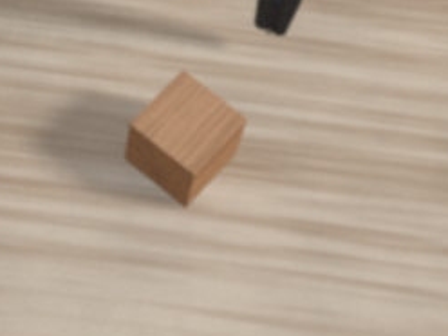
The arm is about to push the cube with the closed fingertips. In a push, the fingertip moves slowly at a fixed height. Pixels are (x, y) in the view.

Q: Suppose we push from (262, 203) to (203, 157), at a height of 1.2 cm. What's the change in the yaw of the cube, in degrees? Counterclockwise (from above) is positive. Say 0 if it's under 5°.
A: 0

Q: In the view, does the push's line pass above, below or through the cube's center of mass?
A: Through it

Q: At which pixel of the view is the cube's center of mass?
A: (184, 139)
